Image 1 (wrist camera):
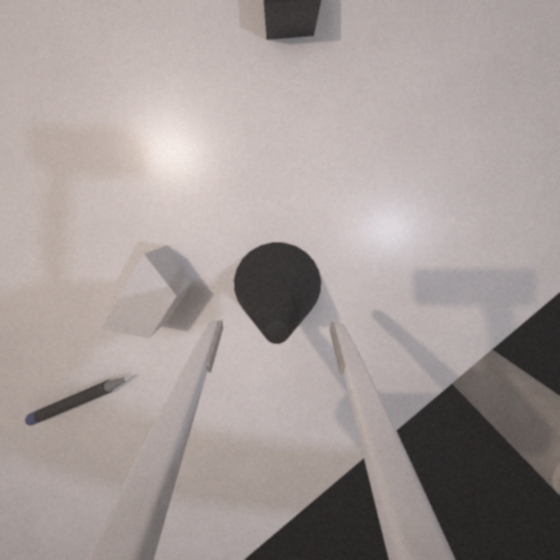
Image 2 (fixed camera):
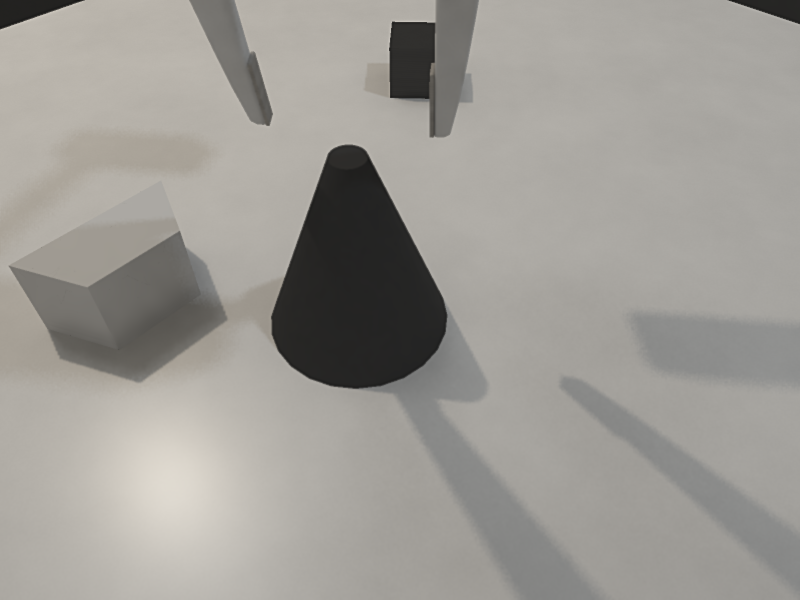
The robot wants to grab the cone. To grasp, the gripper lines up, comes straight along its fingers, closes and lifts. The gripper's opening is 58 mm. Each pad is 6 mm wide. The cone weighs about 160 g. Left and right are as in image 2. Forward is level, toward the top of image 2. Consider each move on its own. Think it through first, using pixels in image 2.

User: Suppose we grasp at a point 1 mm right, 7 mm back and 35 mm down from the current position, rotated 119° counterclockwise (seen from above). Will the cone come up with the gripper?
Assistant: Open fingertips: (332, 171) and (382, 262)
Their height above the table: 60 mm
Way in: clear.
The fingers overlap it by 28 mm from their tips.
Width at the pads: 34 mm
Once gripped, the pads press on it about 20° from head-on.
Weight: about 160 g
Center of mass: (356, 275)
The pads can hold that.
Answer: Yes

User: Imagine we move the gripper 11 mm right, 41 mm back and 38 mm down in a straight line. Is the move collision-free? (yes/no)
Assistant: Path of the gripper's tip: (350, 125) to (380, 281)
Height above the table: 95 mm to 57 mm
Nothing is in the way.
Answer: yes

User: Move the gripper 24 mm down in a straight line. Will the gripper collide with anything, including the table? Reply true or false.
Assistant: Path of the gripper's tip: (350, 125) to (353, 178)
Height above the table: 95 mm to 71 mm
Nothing is in the way.
Answer: false
